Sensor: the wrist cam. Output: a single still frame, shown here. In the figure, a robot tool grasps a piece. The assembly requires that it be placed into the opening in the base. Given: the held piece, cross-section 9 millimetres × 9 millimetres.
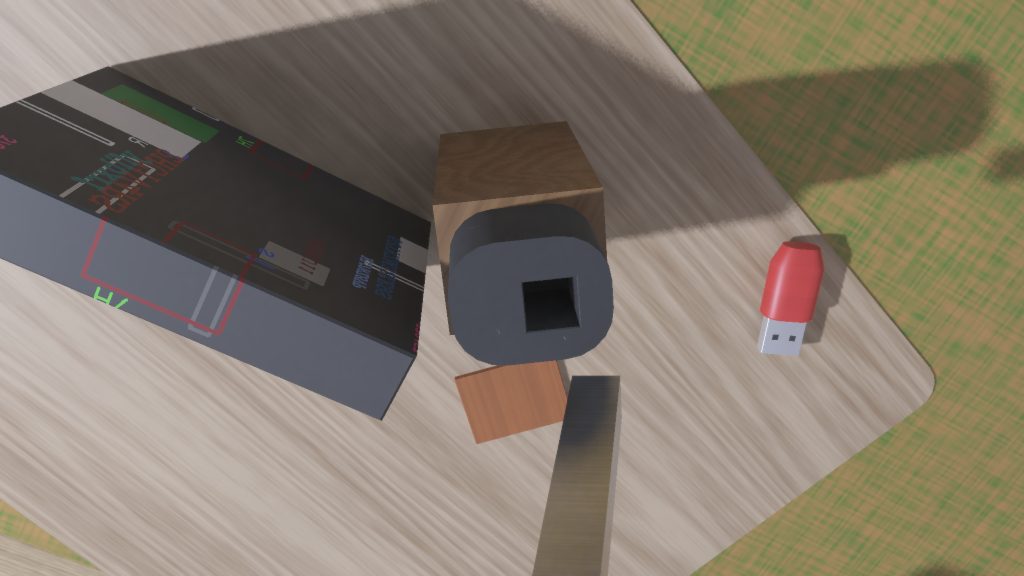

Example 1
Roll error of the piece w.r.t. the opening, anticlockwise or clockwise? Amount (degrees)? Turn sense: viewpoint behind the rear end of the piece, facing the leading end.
1° clockwise
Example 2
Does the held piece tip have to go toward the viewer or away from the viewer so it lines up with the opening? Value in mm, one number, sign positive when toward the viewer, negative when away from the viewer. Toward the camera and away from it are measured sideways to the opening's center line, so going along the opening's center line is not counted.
17.1
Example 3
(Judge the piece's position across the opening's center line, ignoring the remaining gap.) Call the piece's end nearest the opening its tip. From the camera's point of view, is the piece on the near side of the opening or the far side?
The far side.
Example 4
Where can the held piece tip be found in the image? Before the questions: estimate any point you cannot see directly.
(597, 394)
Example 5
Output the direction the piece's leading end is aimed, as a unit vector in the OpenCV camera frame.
[0.16, -0.40, 0.90]
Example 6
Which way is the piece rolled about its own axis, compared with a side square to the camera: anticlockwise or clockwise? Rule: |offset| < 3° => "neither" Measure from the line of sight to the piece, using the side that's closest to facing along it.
anticlockwise
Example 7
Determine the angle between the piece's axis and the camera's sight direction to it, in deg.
30
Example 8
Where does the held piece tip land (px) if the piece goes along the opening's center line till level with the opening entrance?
(592, 376)
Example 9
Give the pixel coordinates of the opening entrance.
(551, 304)
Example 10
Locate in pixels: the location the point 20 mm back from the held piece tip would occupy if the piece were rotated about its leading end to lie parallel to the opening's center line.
(613, 450)
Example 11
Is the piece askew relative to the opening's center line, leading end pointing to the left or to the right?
right
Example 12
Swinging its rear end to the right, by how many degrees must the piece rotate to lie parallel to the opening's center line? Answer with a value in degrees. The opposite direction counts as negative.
12
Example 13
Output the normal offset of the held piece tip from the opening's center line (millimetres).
17.6
